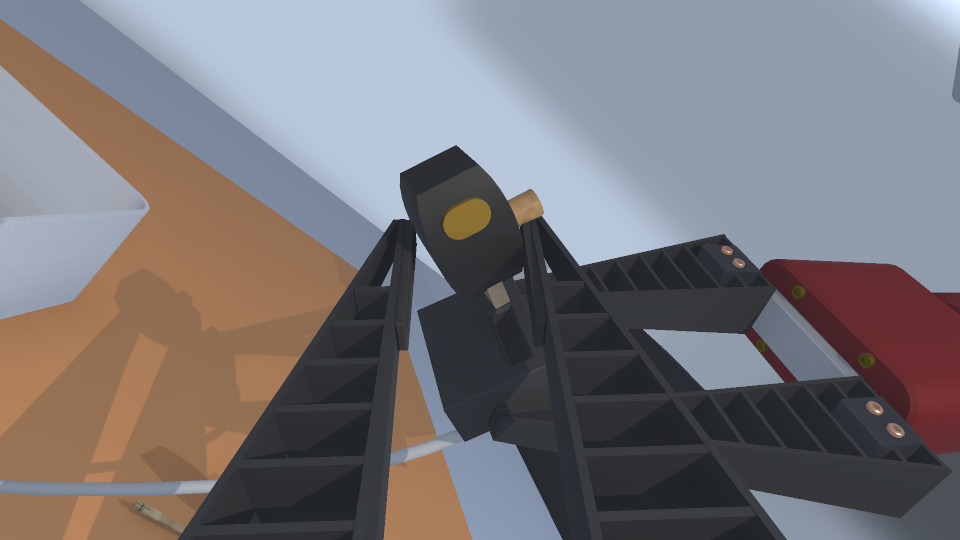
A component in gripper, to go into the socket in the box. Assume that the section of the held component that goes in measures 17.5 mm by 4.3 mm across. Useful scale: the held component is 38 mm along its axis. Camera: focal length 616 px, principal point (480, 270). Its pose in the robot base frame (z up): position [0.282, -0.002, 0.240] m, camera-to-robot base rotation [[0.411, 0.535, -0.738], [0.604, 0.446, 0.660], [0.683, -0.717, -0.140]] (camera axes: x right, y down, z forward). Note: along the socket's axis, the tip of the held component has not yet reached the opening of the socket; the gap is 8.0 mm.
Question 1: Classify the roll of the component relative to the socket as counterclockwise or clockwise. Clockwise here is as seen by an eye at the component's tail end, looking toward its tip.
counterclockwise
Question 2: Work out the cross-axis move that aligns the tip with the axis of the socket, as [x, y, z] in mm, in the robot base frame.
[9.6, -0.8, -2.1]
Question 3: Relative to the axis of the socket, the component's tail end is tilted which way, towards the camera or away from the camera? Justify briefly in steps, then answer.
If it were straight, the component would be seen about 46° from end-on
It's seen about 56° from end-on
Its tail end leans 56 - 46 = 10° away from the camera, so its tip points towards the camera
Answer: away
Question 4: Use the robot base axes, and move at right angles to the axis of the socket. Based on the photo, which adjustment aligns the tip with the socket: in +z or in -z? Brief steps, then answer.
Move right ≈ -0.8 mm, along [0.15, 0.36, 0.92]
Move away from the camera ≈ -9.8 mm, along [-0.99, 0.05, 0.14]
z: -0.8 × 0.92 + -9.8 × 0.14 = -2.1 mm
Answer: -z
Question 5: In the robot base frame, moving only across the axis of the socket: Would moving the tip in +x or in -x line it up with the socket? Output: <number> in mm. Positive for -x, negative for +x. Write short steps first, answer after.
Move right ≈ -0.8 mm, along [0.15, 0.36, 0.92]
Move away from the camera ≈ -9.8 mm, along [-0.99, 0.05, 0.14]
x: -0.8 × 0.15 + -9.8 × -0.99 = 9.6 mm
Answer: -9.6
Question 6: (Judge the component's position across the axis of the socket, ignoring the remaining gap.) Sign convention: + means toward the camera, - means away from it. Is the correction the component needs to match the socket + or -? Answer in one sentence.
The correction is +.
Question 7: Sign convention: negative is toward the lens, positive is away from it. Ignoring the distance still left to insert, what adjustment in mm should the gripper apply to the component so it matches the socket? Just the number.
-9.8
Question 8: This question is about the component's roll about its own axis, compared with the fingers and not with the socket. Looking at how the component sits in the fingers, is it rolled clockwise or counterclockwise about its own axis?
counterclockwise
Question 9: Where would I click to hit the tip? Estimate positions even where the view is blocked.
(491, 290)
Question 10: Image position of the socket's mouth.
(509, 334)
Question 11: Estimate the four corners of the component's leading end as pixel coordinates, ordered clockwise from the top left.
(475, 280), (488, 273), (509, 301), (496, 309)
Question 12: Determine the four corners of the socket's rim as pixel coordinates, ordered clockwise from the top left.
(489, 315), (508, 306), (530, 355), (509, 364)
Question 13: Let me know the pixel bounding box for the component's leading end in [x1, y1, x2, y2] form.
[475, 273, 509, 309]
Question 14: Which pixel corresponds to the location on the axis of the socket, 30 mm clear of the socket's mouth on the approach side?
(472, 256)
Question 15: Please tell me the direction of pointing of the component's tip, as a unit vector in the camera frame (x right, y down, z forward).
[0.35, 0.77, 0.53]
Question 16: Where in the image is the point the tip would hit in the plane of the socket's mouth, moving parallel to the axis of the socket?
(500, 309)
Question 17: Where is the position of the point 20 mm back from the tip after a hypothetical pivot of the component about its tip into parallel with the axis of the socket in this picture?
(467, 237)
